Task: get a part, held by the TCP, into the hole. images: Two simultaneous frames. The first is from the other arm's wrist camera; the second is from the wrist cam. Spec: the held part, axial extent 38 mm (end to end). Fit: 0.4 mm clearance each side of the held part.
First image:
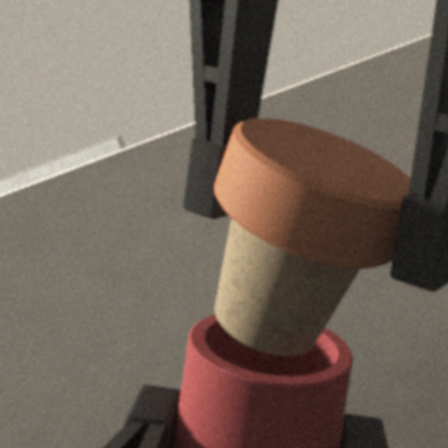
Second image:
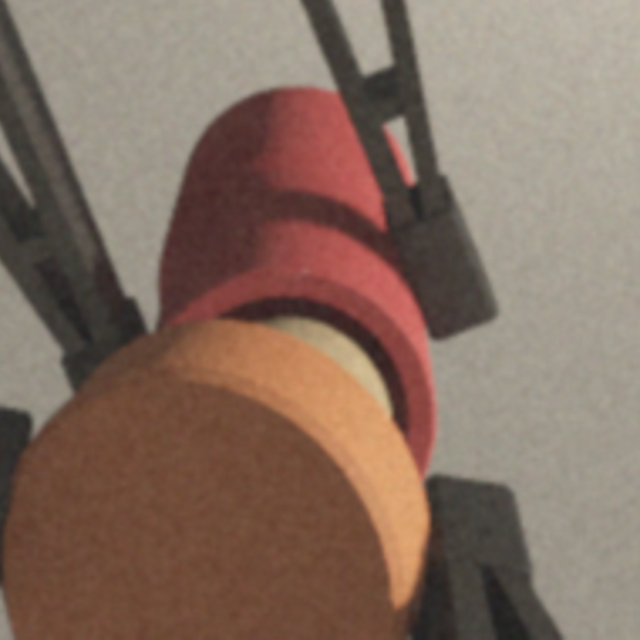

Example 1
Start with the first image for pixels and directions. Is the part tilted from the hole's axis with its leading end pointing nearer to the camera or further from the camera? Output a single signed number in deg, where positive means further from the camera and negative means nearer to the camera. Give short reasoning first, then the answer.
If it were straight, the part would be seen about 67° from end-on
It's seen about 61° from end-on
Its rear end leans 67 - 61 = 6° nearer to the camera, so its leading end points further from the camera
Answer: 6
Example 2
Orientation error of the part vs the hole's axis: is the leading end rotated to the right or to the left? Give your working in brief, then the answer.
Leading end at (265, 322)
30 mm back along its center line: (315, 192)
If it were straight, that would be at (286, 180)
The difference has a component of 29.9 px to the right
At about 5.02 px/mm, that's 29.9 / 5.02 = 6.0 mm
Its rear end leans asin(6.0 / 30) = 12° that way, so its leading end points to the left
Answer: left
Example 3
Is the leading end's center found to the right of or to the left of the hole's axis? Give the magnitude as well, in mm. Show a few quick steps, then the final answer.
Leading end at (265, 322), hole at (271, 342)
Gap along the axis ≈ 4.9 mm
Pushed straight in, it lands at (262, 345)
Its miss has a component of 9.0 px to the left
Scale that way ≈ 4.83 px/mm
Offset = 9.0 / 4.83 = 1.9 mm
Answer: 1.9 mm left
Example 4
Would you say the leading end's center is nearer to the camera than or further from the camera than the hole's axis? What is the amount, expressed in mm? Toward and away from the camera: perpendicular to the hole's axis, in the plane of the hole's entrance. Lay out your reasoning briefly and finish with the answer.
The first image: leading end at (265, 322), hole at (271, 342)
The second image: leading end at (294, 416), hole at (286, 417)
Let g be the gap along the axis, d the offset away from the first image's camera, and s the offset to the right in the first image
s ≈ -1.9 mm
In the first image it looks 3.7 mm out along the axis: 0.91 g + 0.41 d = 3.7
In the second image it looks -0.2 mm out along the axis: 0.41 g + 0.83 d + 0.38 s = -0.2
Solving: g = 4.9 mm, d = -1.8 mm
Answer: 1.8 mm nearer
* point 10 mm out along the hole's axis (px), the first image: (278, 296)
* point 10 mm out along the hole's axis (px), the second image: (283, 458)
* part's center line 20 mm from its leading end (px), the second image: (246, 496)
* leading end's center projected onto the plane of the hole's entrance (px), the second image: (295, 397)
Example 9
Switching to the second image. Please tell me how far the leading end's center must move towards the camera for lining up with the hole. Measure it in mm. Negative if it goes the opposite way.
-2.4
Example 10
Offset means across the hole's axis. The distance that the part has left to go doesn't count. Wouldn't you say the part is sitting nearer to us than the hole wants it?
Yes
